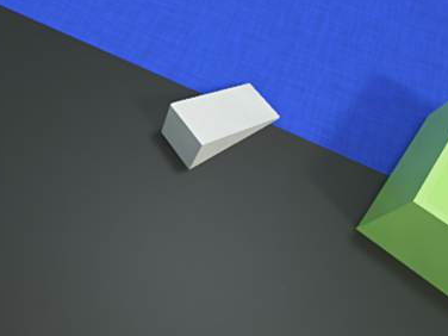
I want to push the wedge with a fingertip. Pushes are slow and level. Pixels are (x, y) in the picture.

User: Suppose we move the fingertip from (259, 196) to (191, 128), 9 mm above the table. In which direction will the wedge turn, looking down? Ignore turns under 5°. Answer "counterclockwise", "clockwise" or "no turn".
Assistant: clockwise
